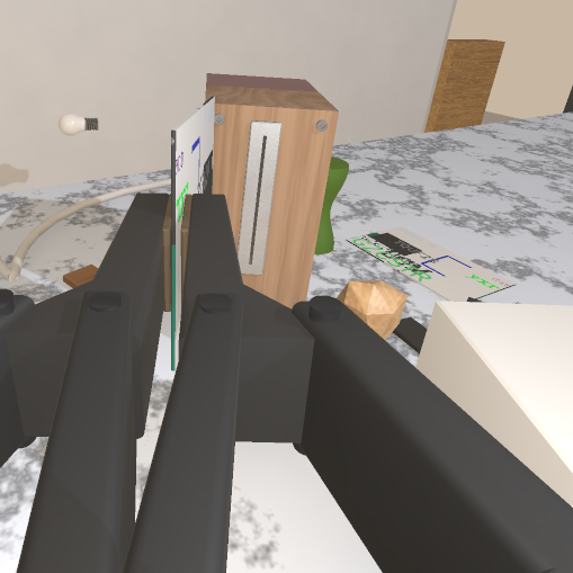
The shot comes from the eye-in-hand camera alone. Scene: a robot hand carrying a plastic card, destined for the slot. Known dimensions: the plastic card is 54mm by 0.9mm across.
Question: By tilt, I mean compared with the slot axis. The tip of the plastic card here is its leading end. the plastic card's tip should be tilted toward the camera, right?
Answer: yes
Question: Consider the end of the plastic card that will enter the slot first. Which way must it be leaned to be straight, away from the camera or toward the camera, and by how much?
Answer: Toward the camera, 7°
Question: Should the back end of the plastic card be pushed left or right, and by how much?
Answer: Right, 4°
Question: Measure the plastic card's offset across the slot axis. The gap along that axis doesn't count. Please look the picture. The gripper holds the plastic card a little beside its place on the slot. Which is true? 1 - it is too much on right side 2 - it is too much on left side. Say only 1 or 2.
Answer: 2
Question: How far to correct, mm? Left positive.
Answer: -15.7 mm
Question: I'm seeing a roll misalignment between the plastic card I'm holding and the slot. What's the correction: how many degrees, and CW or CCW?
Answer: 3° CW
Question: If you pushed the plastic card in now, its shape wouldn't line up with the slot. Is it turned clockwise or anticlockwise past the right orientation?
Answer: It's turned anticlockwise past it.
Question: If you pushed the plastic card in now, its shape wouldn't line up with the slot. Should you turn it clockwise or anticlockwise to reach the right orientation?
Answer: Turn it clockwise.
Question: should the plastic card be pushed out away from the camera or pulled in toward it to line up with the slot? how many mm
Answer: pushed out away from the camera, 17.8 mm
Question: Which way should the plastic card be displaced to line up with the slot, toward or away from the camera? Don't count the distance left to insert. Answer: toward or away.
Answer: away
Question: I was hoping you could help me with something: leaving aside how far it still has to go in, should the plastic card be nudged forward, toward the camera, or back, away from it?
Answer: back
